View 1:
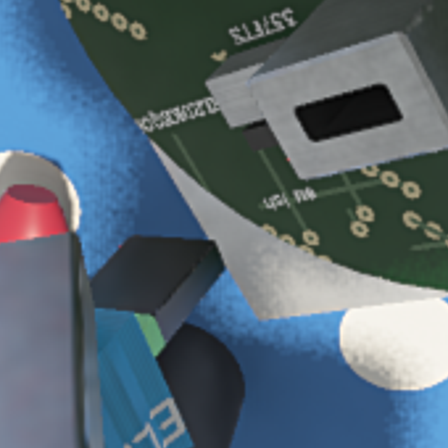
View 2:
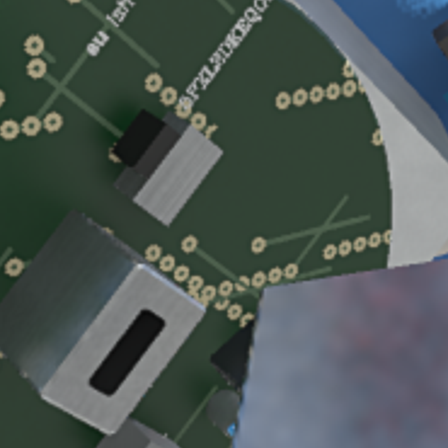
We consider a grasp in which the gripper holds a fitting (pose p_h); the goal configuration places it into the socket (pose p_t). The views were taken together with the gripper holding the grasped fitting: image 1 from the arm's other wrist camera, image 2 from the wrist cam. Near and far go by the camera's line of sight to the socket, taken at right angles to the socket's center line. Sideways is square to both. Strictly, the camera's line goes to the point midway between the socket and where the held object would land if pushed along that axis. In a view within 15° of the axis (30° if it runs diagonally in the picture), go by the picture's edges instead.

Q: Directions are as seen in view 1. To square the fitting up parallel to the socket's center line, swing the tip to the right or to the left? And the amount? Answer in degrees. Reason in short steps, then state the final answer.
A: Tip at (178, 250)
10 mm back along its center line: (111, 329)
If it were straight, that would be at (109, 326)
The difference has a component of 3.2 px to the right
At about 12.87 px/mm, that's 3.2 / 12.87 = 0.2 mm
Its tail end leans asin(0.2 / 10) = 1° that way, so its tip points to the left
Answer: right, 1°
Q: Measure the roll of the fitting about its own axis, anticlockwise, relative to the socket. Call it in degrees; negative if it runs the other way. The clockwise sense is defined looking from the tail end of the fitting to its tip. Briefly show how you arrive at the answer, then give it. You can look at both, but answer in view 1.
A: Across its tip, its midline runs from (172, 237) to (183, 264)
Matched to the socket, that would run from (169, 237) to (186, 264)
So it's rolled about 14° clockwise
Answer: -14
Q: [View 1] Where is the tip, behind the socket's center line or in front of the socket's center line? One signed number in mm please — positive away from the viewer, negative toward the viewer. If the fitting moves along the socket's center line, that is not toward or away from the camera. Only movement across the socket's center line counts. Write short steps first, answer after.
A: View 1: tip at (178, 250), socket at (346, 113)
View 2: tip at (250, 335), socket at (127, 352)
Let g be the gap along the axis, d the offset away from view 1's camera, and s the offset to the right in view 1
s ≈ -2.7 mm
In view 1 it looks 16.7 mm out along the axis: 0.69 g + 0.72 d + 0.01 s = 16.7
In view 2 it looks 7.0 mm out along the axis: 0.61 g - 0.45 d - 0.65 s = 7.0
Solving: g = 15.1 mm, d = 8.8 mm
Answer: 8.8
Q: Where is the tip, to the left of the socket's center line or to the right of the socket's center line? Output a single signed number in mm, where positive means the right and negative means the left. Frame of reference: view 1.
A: -2.7
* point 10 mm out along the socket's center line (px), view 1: (285, 183)
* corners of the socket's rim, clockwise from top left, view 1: (290, 107), (384, 81), (405, 120), (310, 144)
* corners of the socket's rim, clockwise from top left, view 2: (144, 305), (168, 322), (110, 398), (85, 383)
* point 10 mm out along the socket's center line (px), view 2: (174, 396)
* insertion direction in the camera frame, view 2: [-0.60, -0.43, 0.68]
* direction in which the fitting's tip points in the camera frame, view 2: [-0.58, -0.42, 0.70]
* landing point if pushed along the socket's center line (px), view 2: (172, 274)
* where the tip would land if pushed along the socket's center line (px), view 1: (270, 149)
